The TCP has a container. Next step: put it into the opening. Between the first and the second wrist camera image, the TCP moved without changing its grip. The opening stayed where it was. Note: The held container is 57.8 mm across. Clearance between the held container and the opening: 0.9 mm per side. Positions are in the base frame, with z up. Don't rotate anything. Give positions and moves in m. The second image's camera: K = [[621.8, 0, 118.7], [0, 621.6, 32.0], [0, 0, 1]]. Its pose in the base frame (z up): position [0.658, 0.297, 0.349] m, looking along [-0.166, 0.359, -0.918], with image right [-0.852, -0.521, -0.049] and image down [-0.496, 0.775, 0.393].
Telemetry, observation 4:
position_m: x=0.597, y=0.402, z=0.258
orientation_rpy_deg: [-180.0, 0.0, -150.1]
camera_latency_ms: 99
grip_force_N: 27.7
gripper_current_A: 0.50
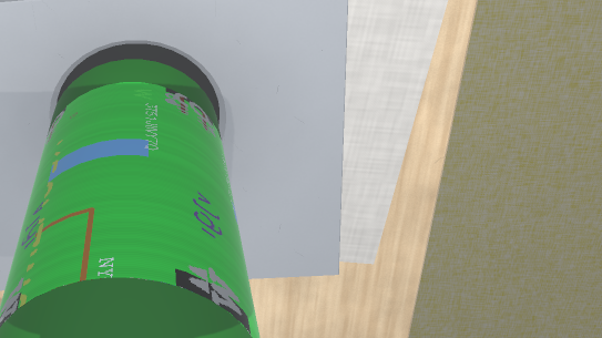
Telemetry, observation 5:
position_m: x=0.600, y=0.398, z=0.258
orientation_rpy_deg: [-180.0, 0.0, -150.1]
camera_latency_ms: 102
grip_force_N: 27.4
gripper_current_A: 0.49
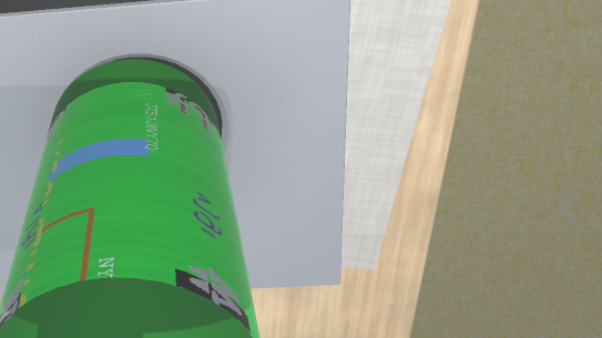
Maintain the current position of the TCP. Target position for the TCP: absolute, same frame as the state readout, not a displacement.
x=0.600, y=0.398, z=0.258

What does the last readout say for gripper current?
0.49 A
